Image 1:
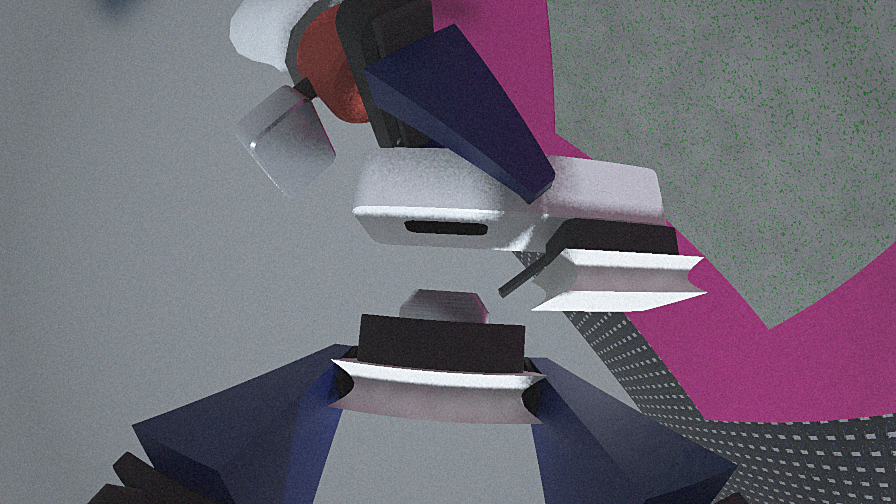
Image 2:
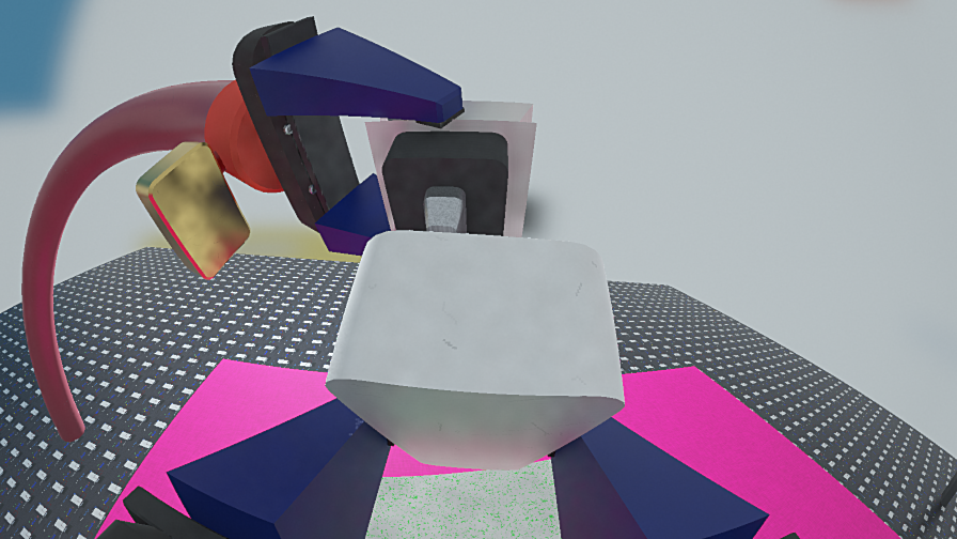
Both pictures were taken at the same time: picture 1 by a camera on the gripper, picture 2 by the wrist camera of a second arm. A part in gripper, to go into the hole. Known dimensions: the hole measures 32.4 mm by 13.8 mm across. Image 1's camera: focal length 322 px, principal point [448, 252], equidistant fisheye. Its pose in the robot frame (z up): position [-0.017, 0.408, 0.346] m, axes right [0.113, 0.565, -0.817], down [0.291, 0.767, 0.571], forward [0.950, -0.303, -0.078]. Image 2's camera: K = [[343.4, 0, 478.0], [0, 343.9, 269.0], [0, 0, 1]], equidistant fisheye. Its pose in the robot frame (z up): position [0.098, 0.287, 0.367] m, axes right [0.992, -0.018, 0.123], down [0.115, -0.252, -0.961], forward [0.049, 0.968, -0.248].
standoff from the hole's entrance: 27 mm
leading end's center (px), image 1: [446, 293]
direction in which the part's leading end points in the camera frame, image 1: [0.07, -0.95, 0.29]
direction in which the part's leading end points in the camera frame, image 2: [-0.05, 0.80, -0.60]
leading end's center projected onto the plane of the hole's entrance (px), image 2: [430, 333]
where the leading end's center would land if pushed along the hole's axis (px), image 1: [450, 220]
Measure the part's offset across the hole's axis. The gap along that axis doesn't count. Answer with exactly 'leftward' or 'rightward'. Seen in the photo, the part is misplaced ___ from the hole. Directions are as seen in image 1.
rightward
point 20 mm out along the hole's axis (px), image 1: [442, 278]
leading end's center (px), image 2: [443, 251]
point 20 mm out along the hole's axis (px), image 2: [468, 266]
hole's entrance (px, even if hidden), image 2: [461, 332]
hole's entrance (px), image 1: [446, 228]
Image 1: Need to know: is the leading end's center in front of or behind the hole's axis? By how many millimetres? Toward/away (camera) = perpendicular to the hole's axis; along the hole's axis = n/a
in front, 8 mm
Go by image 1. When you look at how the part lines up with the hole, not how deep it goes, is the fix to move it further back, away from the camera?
Yes
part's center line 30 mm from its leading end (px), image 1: [439, 380]
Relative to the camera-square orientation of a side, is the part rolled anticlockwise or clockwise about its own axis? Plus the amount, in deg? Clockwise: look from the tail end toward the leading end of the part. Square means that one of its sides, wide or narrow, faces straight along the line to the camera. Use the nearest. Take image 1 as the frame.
anticlockwise, 1 deg
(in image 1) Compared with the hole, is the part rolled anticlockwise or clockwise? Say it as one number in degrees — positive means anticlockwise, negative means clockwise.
-1
